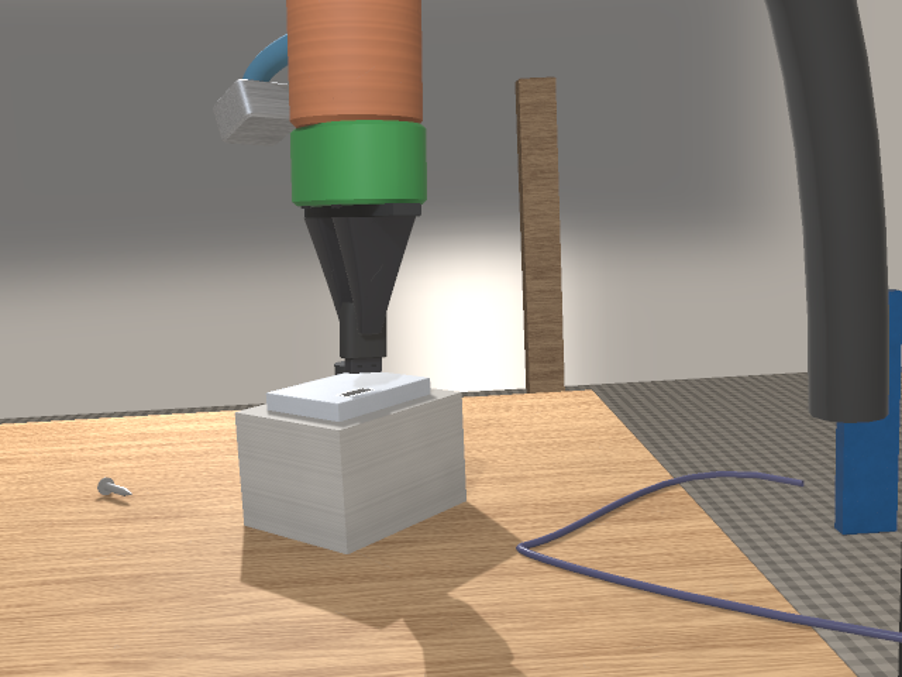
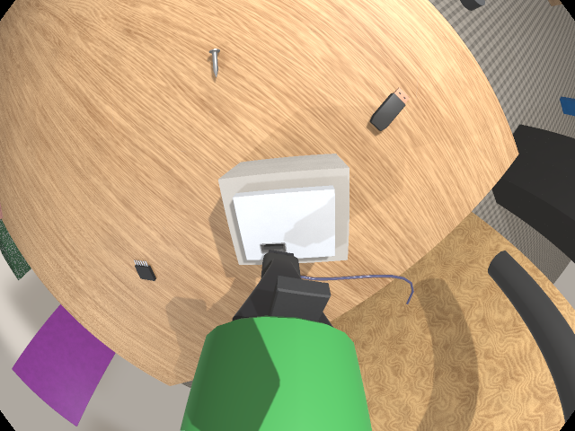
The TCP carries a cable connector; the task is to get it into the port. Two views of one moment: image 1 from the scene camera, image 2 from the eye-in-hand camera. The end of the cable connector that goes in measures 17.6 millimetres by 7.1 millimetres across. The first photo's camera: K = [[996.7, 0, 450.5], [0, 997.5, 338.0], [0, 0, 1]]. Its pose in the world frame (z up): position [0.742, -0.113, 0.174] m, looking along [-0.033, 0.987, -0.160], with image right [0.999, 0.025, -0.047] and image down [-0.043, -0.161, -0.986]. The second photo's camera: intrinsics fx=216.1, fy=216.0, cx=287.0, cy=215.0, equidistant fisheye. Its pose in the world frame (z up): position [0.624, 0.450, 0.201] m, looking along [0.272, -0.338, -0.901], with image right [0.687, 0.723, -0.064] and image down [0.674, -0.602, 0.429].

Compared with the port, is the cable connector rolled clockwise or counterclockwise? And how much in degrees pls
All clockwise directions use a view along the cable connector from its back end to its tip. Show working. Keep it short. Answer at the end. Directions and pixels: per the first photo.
Across its tip, its midline runs from x=347, y=373 to x=378, y=371
Matched to the port, that would run from x=351, y=373 to x=375, y=370
So it's rolled about 18° clockwise
Final answer: Clockwise, 18°

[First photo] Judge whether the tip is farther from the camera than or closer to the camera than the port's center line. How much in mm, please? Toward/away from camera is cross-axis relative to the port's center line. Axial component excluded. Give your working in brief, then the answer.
The first photo: tip at x=363, y=372, port at x=355, y=392
The second photo: tip at x=280, y=255, port at x=273, y=248
Let g be the gap along the axis, d the offset away from the first photo's camera, and s the offset to the right in the first photo
s ≈ 4.6 mm
In the first photo it looks 9.8 mm out along the axis: 0.98 g + 0.21 d = 9.8
In the second photo it looks 3.8 mm out along the axis: 0.57 g - 0.73 d + 0.37 s = 3.8
Solving: g = 9.1 mm, d = 4.2 mm
Final answer: Farther, 4.2 mm

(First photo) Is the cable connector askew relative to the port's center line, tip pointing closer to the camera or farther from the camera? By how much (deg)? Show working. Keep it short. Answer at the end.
If it were straight, the cable connector would be seen about 79° from end-on
It's seen about 84° from end-on
Its back end leans 84 - 79 = 5° farther from the camera, so its tip points closer to the camera
Final answer: Closer, 5°
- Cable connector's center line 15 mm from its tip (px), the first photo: x=363, y=342
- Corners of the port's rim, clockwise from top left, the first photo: x=337, y=395, x=362, y=388, x=373, y=389, x=348, y=396
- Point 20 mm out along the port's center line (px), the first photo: x=353, y=353
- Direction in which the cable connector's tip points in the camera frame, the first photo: [0.00, 1.00, 0.07]
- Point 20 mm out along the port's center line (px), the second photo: x=269, y=265
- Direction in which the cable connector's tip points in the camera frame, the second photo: [-0.03, -0.41, 0.91]
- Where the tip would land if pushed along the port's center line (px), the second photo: x=281, y=248
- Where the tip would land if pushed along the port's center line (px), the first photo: x=364, y=389
